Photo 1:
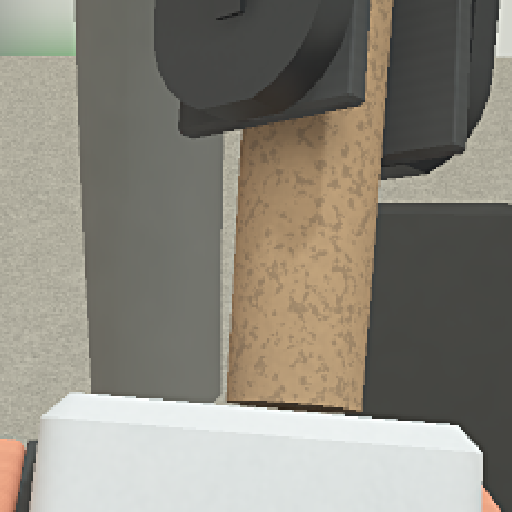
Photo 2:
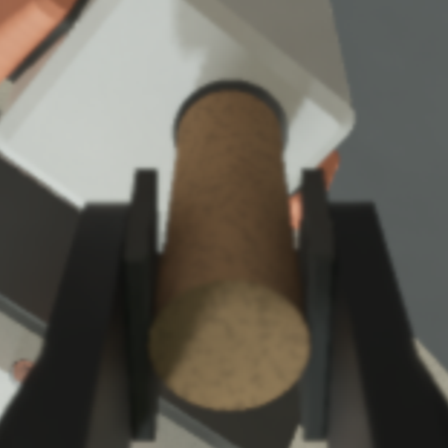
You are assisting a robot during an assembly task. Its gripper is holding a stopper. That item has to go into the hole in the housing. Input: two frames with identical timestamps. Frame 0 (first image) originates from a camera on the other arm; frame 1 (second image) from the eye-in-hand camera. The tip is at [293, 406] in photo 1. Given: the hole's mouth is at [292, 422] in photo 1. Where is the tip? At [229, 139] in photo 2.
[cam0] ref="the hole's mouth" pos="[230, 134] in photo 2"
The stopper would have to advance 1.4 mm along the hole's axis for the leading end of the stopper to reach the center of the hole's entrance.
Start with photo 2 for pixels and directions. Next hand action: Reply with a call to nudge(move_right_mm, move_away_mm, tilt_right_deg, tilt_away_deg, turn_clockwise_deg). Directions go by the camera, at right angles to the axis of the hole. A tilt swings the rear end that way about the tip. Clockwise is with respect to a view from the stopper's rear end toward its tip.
nudge(0.1, 0.0, 0, 0, 0)
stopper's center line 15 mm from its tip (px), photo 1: [304, 242]
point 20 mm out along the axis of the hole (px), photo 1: [307, 205]
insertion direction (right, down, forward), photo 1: [-0.08, 0.97, -0.23]
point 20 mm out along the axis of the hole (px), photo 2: [230, 216]
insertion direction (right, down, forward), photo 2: [0.00, -0.53, 0.85]
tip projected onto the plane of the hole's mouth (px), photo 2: [229, 134]
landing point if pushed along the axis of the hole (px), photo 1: [292, 422]
